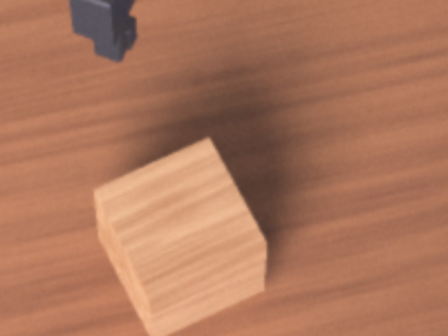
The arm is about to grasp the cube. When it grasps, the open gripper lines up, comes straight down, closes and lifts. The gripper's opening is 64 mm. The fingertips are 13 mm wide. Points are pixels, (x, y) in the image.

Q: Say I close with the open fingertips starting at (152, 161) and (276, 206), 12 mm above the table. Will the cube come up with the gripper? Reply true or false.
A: false
